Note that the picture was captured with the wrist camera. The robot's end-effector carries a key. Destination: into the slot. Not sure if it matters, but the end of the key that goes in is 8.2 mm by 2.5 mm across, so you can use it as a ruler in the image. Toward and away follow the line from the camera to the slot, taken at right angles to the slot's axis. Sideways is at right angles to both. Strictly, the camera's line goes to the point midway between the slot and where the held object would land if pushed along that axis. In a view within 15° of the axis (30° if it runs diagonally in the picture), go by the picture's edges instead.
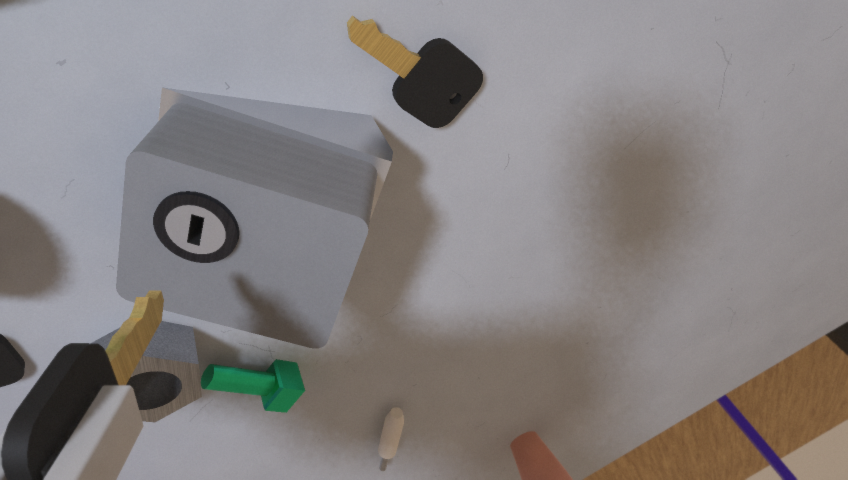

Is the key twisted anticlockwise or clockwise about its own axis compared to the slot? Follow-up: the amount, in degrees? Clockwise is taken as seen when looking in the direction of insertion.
anticlockwise, 19 degrees

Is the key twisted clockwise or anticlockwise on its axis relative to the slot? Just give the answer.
anticlockwise

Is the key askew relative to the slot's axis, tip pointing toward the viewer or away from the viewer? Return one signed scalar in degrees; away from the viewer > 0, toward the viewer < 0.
3

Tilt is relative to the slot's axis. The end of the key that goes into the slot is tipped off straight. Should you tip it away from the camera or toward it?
toward

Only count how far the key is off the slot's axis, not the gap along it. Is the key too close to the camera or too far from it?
Too close

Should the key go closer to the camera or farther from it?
Farther
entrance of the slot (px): (195, 230)
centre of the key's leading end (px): (156, 295)
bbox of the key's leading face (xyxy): [149, 290, 164, 300]
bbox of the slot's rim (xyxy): [186, 213, 204, 245]
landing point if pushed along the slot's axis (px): (196, 225)
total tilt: 3 degrees
